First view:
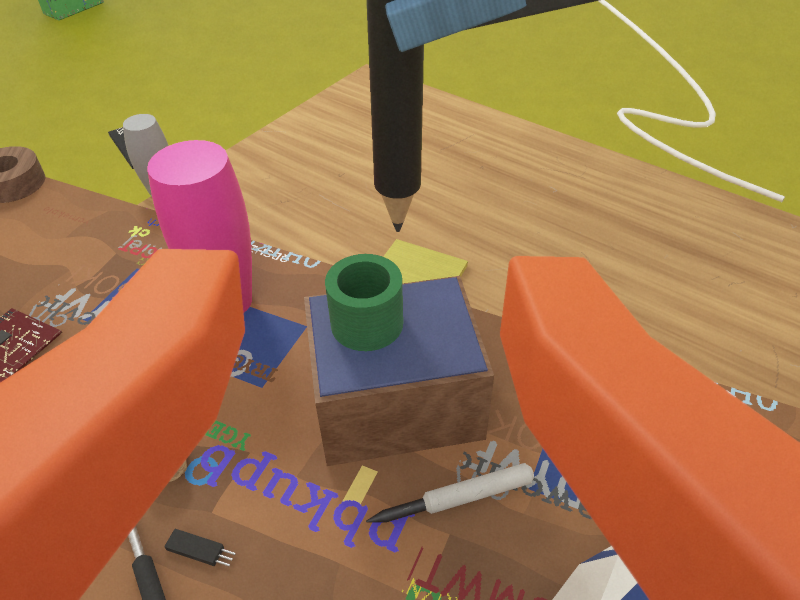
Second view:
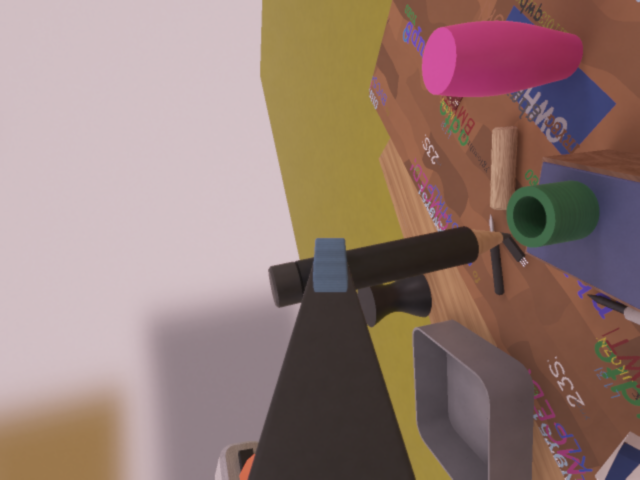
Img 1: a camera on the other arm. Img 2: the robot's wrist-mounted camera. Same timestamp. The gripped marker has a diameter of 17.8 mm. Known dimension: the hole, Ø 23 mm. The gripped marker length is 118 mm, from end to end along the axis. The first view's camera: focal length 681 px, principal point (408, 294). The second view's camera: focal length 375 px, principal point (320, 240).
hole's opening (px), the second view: (528, 217)
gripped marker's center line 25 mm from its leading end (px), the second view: (465, 244)
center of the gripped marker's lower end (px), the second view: (509, 235)
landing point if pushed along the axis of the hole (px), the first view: (399, 275)
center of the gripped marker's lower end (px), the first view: (398, 230)
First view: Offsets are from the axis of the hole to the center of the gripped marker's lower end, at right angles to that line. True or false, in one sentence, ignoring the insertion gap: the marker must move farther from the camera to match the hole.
False, it must not move farther from the camera.
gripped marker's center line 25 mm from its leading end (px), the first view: (397, 181)
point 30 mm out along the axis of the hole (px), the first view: (359, 225)
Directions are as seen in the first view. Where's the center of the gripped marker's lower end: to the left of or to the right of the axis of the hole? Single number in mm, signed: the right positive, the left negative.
+15.4
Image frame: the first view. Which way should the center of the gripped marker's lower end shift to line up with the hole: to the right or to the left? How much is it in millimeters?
15.4 mm left
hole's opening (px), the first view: (363, 279)
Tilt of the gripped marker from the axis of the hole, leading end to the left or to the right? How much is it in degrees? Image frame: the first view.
1 degree left
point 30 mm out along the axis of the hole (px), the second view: (481, 224)
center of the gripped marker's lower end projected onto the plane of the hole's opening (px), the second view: (552, 227)
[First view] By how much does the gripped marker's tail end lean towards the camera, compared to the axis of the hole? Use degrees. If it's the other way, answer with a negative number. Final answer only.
+2
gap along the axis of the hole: 25.5 mm
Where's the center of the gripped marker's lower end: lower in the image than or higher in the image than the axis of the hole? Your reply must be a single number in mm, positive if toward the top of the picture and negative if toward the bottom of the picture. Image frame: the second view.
-7.5
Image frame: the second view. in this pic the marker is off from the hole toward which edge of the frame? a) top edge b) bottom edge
b
